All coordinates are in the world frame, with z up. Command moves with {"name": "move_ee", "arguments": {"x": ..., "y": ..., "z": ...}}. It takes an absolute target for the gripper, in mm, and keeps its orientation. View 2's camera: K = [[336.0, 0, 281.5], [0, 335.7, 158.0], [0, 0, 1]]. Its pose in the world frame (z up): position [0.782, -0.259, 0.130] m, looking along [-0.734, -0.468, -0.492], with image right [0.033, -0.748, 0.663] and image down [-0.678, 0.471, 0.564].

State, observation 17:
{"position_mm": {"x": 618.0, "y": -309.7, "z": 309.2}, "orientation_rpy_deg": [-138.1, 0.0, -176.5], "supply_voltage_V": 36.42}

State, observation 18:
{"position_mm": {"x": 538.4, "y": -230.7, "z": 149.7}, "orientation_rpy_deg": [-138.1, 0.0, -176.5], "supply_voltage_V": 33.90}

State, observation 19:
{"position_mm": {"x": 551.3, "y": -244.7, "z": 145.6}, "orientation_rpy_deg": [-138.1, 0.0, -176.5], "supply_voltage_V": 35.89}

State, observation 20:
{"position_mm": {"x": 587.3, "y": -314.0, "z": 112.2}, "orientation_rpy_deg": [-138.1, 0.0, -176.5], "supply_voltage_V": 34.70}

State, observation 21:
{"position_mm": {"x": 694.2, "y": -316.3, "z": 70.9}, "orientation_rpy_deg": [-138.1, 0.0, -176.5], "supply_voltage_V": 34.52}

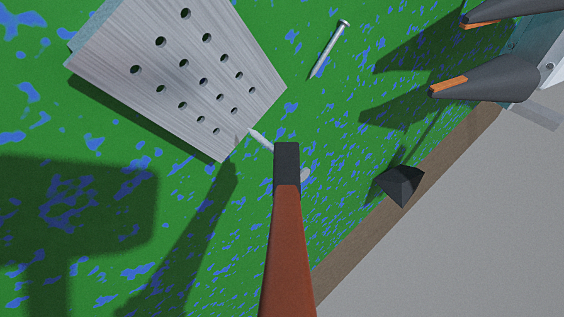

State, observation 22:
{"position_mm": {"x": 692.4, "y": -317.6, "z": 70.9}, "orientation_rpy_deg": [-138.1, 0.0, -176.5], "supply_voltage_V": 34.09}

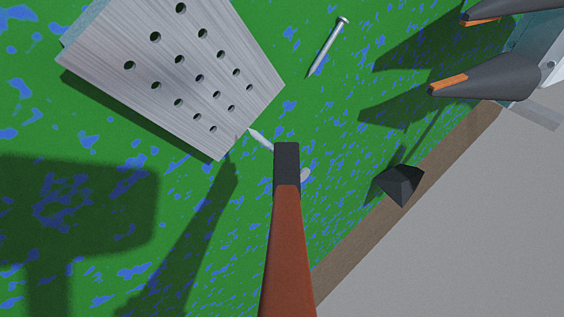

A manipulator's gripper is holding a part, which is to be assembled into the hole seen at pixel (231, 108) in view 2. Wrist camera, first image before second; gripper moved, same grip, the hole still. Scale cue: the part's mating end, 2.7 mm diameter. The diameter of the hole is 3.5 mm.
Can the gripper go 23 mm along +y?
{"name": "move_ee", "arguments": {"x": 692.4, "y": -294.6, "z": 70.9}}
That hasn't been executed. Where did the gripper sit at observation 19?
{"x": 551.3, "y": -244.7, "z": 145.6}
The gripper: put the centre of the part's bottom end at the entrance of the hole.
{"name": "move_ee", "arguments": {"x": 696.5, "y": -317.0, "z": 61.3}}
